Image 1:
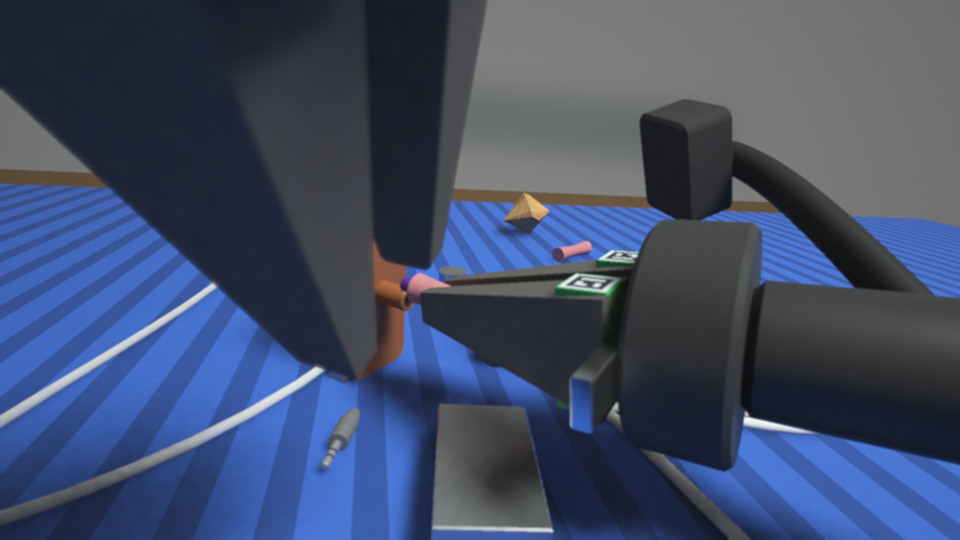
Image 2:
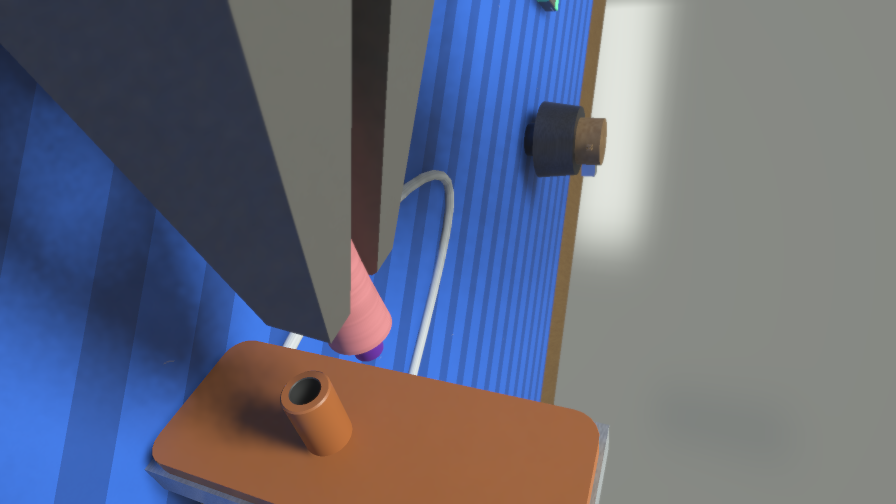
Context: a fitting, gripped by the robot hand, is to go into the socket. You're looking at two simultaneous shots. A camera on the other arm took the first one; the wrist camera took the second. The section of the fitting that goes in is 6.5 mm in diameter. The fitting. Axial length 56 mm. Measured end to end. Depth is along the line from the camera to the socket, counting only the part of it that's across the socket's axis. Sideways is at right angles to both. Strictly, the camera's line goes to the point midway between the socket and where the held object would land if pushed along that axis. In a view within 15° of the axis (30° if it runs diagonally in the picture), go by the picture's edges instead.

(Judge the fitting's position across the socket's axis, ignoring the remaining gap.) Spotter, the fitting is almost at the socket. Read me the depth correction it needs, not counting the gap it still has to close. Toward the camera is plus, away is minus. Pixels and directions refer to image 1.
-14.6 mm
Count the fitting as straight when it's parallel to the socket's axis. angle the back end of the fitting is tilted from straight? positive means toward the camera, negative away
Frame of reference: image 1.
-2°
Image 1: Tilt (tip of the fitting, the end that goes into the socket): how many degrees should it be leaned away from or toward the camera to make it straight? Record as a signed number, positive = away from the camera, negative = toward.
2°
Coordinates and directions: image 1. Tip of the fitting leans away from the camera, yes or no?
No
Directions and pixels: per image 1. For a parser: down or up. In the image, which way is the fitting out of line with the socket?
up
